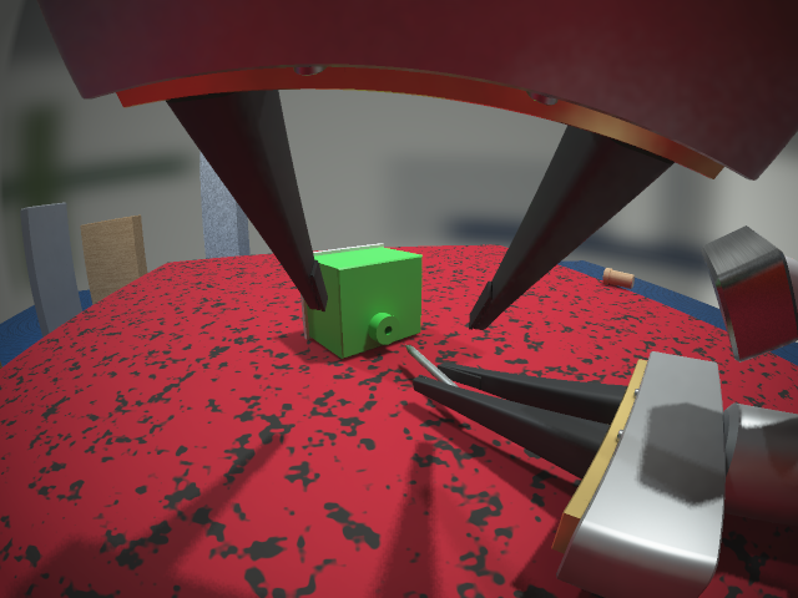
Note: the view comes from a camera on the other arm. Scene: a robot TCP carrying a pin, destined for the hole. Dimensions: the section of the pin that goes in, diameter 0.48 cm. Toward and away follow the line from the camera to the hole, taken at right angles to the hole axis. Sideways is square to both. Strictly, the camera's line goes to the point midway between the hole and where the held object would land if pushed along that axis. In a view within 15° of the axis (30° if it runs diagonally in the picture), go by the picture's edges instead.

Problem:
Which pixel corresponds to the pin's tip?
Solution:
x=405, y=345
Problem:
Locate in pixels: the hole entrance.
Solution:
x=388, y=330
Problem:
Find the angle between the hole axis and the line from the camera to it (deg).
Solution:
43
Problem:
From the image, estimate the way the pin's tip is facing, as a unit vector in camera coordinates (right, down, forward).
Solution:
[-0.40, -0.28, 0.87]
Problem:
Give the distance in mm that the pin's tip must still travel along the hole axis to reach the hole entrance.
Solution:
18.0 mm
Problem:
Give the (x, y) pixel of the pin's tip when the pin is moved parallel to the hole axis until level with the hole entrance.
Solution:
x=388, y=336
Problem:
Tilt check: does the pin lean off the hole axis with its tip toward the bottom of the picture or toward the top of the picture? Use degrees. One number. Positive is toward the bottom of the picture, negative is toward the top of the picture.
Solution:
-9
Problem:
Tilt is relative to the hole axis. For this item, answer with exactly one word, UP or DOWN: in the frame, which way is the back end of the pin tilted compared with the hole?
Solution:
DOWN
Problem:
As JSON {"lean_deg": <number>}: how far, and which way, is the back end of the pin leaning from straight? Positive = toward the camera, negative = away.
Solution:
{"lean_deg": 13}
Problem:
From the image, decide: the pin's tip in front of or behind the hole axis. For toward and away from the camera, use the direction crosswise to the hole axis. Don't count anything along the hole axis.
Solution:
Behind
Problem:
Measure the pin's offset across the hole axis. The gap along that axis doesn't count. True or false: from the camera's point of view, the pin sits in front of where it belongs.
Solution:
False
